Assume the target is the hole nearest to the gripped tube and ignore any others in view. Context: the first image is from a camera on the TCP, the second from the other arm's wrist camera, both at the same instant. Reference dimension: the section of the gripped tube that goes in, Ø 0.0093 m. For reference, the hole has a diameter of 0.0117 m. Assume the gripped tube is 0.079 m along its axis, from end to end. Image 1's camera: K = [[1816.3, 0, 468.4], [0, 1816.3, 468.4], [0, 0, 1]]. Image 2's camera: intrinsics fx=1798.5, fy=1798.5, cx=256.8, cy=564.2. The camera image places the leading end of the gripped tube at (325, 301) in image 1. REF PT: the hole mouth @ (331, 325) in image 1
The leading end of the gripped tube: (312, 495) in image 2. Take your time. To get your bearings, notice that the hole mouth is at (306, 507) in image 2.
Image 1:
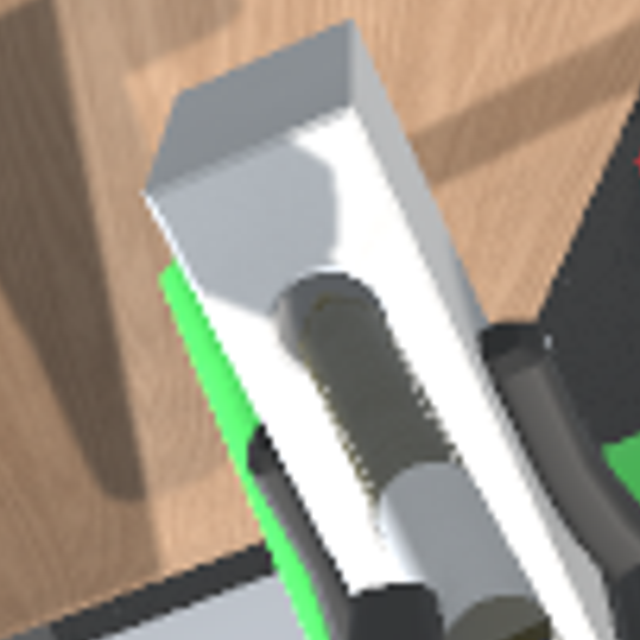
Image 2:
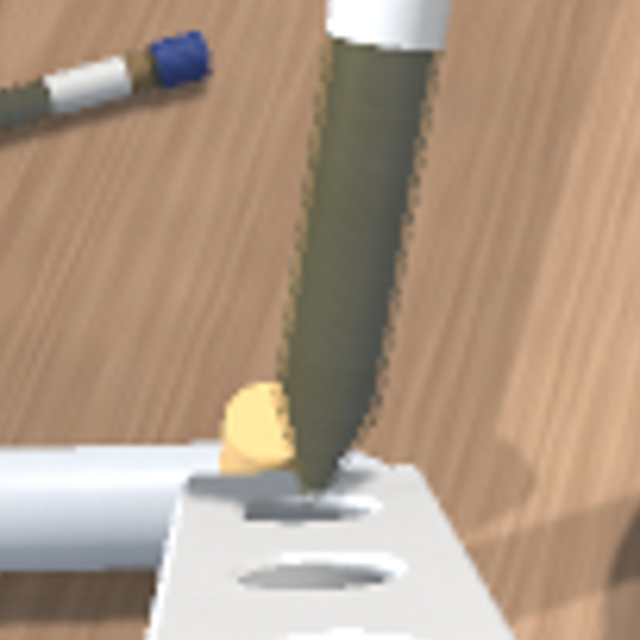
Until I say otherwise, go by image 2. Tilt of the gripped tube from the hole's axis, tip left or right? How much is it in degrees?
left, 11°
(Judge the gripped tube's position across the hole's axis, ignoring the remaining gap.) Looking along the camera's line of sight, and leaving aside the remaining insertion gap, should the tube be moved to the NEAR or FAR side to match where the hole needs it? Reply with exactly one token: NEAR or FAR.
NEAR
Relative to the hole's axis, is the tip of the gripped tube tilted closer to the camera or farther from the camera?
farther
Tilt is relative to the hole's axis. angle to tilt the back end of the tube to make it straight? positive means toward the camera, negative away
-12°
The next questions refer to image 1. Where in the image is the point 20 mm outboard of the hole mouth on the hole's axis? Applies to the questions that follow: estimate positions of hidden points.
(328, 405)
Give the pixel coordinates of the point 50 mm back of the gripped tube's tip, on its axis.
(465, 579)
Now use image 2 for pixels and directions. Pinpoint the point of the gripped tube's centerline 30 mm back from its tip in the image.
(366, 152)
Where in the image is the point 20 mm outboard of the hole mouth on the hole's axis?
(296, 272)
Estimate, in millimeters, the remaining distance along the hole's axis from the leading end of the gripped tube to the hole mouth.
0.5 mm
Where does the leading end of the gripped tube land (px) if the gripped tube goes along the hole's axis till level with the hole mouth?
(312, 501)
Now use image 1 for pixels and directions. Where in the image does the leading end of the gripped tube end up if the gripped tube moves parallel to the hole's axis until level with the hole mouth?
(325, 299)
